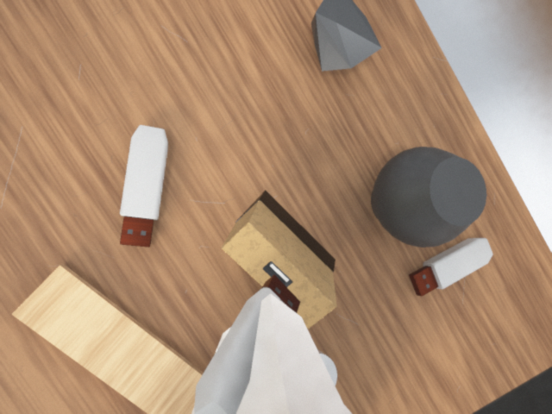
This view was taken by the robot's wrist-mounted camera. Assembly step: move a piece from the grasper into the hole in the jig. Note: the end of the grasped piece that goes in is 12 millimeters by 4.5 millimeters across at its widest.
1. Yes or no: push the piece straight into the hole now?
No. Tilt the piece's tail end 8° to the right, pivoting on its tip. Move the piece 2.7 mm to the left and 10.3 mm further from the camera. Then push it straight in.
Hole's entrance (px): (277, 275)
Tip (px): (282, 291)
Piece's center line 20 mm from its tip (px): (266, 329)
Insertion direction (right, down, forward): [0.09, -0.30, 0.95]
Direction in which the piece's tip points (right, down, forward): [0.23, -0.28, 0.93]
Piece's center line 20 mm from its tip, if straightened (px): (277, 331)
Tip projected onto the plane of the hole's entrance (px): (288, 252)
